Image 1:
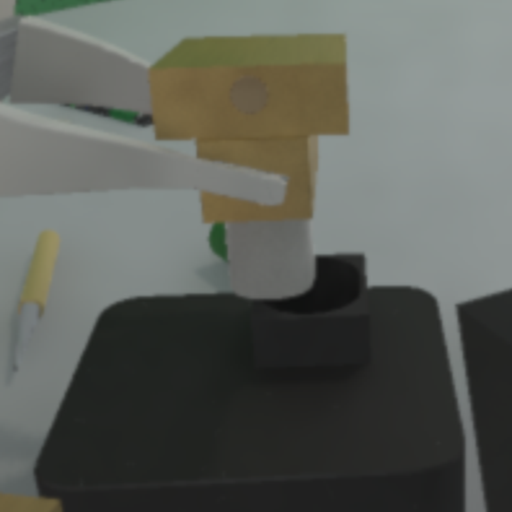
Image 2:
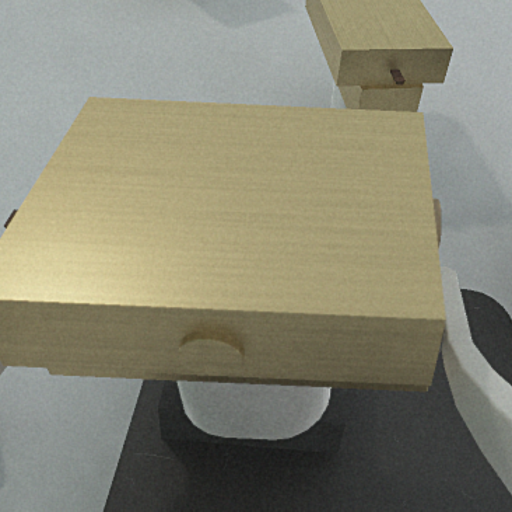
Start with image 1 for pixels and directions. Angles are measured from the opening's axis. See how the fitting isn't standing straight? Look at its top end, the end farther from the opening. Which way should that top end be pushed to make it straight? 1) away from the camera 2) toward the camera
2
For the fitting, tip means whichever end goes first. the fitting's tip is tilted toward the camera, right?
yes
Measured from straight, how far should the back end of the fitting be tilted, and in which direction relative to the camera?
6°, toward the camera
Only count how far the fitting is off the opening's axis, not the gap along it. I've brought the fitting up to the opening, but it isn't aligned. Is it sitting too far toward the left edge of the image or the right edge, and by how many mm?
The left edge, 8.7 mm
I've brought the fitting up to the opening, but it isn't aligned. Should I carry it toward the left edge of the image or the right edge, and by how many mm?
The right edge, 8.7 mm
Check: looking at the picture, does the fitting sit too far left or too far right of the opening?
Too far left
